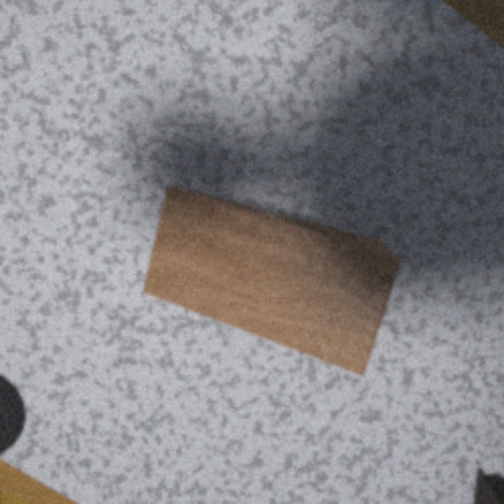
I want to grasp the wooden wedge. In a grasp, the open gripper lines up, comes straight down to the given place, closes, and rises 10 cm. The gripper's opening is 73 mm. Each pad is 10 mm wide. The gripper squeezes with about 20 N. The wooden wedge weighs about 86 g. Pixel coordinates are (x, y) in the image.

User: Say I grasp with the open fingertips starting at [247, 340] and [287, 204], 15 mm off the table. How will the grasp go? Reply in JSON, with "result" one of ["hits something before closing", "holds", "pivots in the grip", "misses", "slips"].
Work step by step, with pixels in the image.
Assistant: Way in: clear.
The fingers overlap it by 9 mm from their tips.
Width at the pads: 57 mm
Once gripped, the pads press on it head-on.
Weight: about 86 g
Center of mass: [293, 280], 14 mm horizontally from the middle of where it's gripped
The pads can hold that.
Answer: {"result": "holds"}
